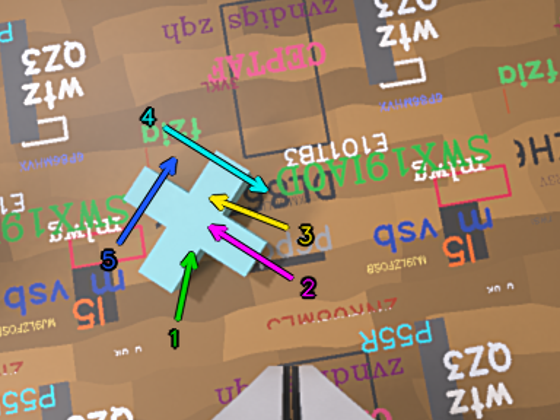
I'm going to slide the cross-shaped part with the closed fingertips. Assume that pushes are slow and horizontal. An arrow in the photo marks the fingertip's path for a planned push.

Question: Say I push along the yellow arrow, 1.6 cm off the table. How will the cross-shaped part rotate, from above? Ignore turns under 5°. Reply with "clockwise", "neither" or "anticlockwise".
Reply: anticlockwise
